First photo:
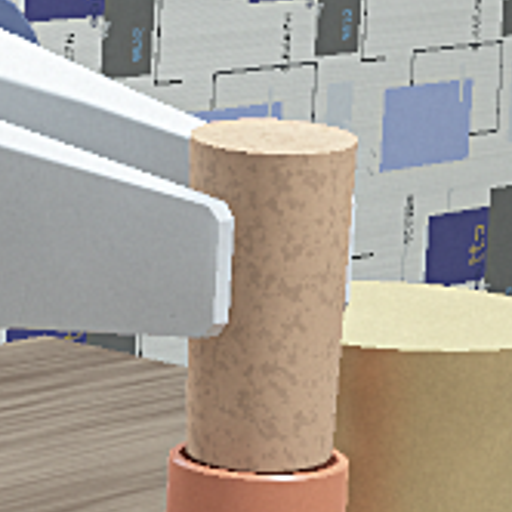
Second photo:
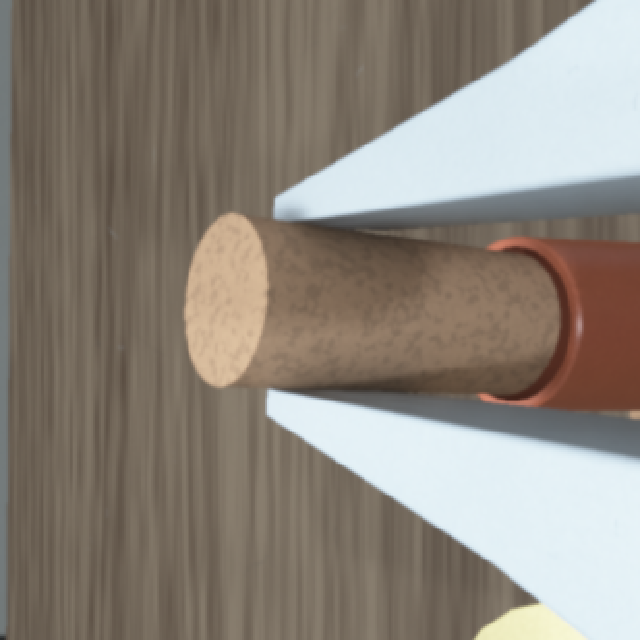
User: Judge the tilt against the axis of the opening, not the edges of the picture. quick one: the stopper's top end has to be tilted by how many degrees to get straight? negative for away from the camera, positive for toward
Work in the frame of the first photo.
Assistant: -3°
